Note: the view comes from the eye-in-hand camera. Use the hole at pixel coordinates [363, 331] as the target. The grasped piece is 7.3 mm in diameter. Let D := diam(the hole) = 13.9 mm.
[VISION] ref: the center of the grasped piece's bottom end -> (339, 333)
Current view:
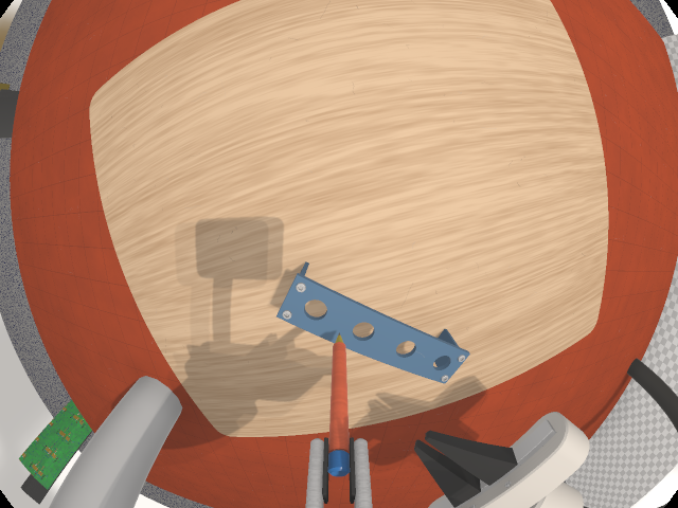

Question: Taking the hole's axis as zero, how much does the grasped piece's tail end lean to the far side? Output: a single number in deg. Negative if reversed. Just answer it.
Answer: +1.3
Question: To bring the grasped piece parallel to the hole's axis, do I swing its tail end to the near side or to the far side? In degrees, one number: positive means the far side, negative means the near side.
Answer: -1.3
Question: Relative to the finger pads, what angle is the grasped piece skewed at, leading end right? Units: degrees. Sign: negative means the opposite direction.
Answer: +0.2
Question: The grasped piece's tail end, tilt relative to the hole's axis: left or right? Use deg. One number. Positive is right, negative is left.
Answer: -0.3
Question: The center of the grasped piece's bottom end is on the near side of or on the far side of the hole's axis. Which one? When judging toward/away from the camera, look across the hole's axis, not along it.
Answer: Near side
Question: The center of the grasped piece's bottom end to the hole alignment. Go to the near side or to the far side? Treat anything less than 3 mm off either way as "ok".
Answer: Far side
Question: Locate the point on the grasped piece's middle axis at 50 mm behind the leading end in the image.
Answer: (339, 394)
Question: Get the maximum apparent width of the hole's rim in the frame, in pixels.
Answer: 22 px
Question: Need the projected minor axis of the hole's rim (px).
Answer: 18 px
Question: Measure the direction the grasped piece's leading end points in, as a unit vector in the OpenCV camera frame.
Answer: [0.00, -0.28, 0.96]
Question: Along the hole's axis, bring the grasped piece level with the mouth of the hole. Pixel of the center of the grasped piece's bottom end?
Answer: (339, 328)
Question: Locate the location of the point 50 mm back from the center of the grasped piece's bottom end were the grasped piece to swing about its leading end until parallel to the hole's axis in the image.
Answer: (339, 393)
